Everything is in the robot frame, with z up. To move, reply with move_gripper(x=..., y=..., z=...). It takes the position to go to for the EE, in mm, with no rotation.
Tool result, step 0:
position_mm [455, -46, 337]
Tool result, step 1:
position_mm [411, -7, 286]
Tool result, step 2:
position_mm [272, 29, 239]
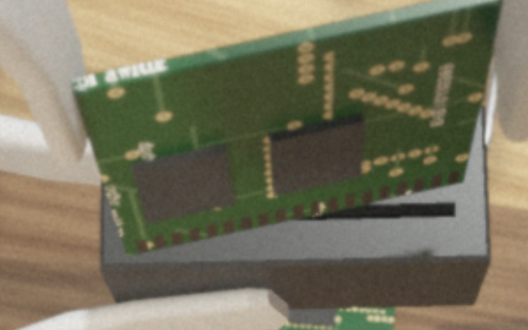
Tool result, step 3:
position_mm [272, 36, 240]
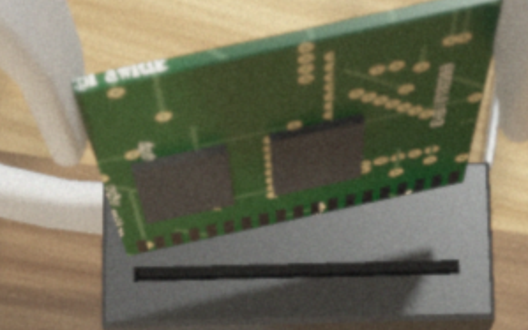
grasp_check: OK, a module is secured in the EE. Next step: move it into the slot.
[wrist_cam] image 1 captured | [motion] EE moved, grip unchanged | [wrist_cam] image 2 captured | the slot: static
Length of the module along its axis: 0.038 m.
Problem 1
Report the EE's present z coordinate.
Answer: 240
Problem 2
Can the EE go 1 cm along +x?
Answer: move_gripper(x=282, y=36, z=240)
